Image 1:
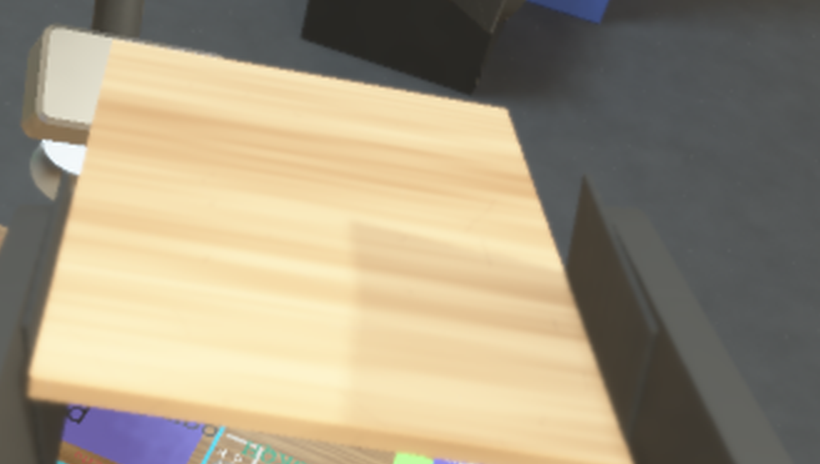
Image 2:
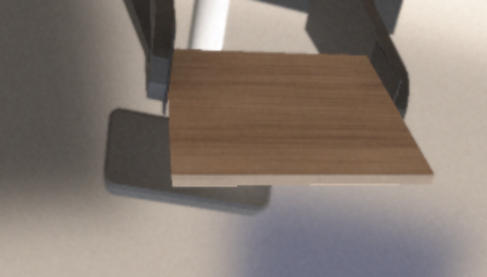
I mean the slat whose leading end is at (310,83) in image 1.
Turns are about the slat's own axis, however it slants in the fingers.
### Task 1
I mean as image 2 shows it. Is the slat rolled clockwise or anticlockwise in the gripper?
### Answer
Anticlockwise
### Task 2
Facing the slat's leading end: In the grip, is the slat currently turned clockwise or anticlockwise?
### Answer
Anticlockwise
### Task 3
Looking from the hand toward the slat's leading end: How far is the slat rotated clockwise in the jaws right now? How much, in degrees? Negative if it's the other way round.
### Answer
+10.6
